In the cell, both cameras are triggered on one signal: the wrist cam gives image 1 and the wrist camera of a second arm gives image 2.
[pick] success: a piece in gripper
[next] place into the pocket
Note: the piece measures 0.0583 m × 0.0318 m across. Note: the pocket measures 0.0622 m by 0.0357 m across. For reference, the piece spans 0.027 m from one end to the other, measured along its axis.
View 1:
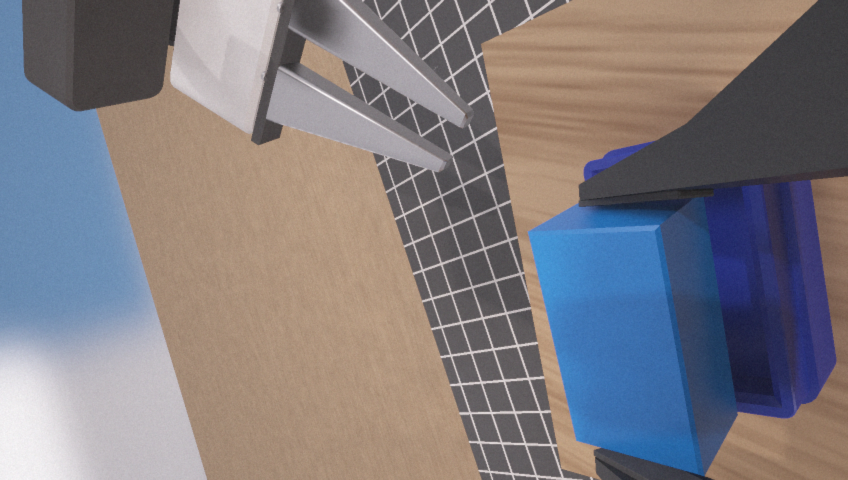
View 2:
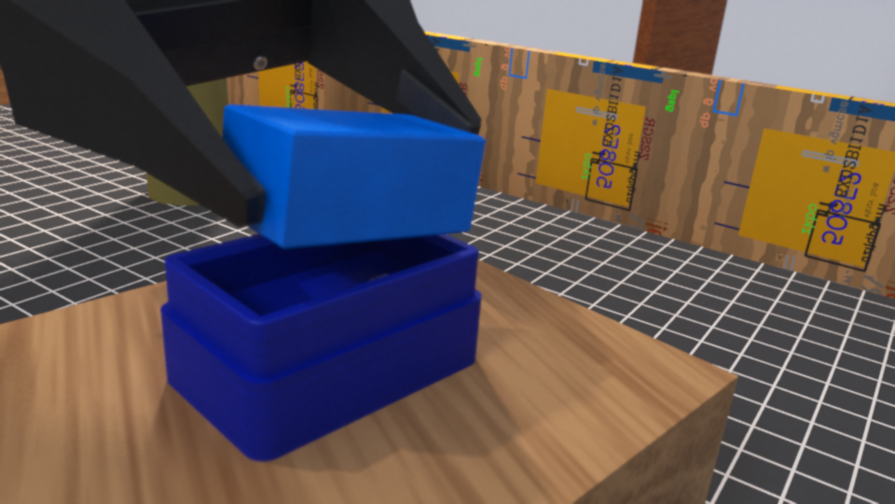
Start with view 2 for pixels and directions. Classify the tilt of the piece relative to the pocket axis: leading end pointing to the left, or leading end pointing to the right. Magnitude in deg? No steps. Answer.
6° left

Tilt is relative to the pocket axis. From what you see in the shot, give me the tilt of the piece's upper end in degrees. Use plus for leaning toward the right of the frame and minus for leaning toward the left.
6°

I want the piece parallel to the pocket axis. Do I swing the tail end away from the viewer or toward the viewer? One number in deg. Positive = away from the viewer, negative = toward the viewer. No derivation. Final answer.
-5

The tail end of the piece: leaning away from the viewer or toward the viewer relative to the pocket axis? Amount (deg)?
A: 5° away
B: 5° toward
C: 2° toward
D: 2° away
A

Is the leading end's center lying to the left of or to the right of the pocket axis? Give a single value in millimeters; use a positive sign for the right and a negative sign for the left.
5

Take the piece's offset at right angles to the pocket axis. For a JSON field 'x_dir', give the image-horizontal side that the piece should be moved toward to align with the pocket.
left

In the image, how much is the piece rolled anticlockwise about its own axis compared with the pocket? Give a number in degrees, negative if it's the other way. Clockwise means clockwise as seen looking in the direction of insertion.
-3

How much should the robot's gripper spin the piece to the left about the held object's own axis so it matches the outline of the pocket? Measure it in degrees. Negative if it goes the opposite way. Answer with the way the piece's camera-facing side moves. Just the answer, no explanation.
-3
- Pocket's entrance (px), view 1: [678, 279]
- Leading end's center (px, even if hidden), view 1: [656, 303]
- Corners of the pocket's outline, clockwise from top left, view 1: [598, 176], [733, 151], [771, 399], [634, 381]
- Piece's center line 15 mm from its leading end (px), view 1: [631, 328]
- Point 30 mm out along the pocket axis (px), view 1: [626, 311]
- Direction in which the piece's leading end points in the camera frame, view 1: [0.68, -0.33, 0.66]
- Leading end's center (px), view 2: [349, 222]
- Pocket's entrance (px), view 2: [329, 253]
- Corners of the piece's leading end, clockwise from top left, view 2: [221, 211], [397, 202], [465, 232], [283, 248]
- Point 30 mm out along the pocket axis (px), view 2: [330, 142]
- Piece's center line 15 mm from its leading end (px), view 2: [356, 166]
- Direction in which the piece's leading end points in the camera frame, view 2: [-0.16, 0.94, 0.29]
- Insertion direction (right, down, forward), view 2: [-0.07, 0.92, 0.39]
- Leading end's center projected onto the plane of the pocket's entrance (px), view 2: [348, 253]
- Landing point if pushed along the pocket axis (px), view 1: [670, 294]

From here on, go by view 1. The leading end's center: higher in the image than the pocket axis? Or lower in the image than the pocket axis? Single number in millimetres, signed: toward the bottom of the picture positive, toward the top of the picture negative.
5

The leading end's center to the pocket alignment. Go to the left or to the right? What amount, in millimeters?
2 mm right
